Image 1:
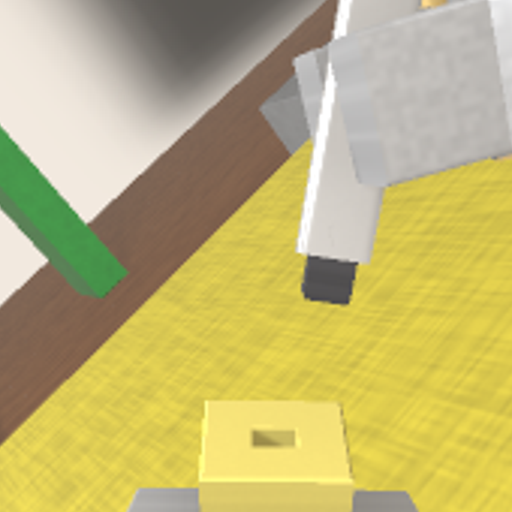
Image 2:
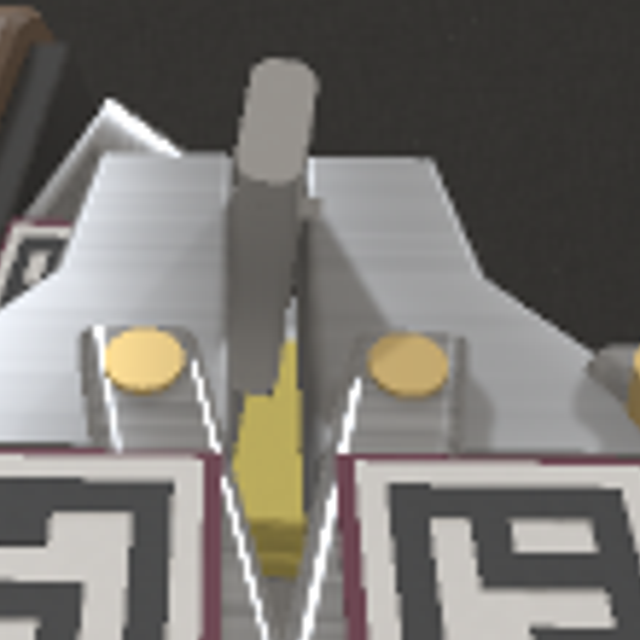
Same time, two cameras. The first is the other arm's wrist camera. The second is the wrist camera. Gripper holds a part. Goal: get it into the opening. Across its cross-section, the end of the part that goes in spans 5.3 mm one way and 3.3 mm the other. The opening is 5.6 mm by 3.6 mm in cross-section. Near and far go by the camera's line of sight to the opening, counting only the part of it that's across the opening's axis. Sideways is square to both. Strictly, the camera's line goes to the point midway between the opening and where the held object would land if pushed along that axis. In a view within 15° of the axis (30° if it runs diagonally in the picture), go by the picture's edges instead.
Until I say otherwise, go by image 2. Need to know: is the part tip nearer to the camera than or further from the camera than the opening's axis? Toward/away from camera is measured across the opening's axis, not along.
Nearer
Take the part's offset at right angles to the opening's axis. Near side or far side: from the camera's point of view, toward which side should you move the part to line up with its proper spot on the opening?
Far side
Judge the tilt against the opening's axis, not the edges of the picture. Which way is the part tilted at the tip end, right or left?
Left
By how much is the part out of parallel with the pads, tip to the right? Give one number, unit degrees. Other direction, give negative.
0
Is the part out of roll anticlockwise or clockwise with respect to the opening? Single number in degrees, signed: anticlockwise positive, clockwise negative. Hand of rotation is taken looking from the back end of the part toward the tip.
0
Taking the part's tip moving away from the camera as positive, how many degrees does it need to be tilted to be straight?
-18°
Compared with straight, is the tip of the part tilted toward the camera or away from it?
The tip is tilted 18° away from the camera.
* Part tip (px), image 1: (324, 300)
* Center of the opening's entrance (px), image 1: (274, 436)
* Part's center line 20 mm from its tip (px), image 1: (358, 116)
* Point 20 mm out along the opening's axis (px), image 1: (279, 295)
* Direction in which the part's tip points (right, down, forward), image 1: [-0.16, 0.96, 0.24]
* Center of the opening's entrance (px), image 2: (323, 427)
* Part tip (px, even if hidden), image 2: (256, 364)
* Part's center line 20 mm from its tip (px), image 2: (264, 264)
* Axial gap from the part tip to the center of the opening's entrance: 19.4 mm
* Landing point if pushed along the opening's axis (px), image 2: (314, 480)
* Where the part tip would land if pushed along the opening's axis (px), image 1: (314, 437)
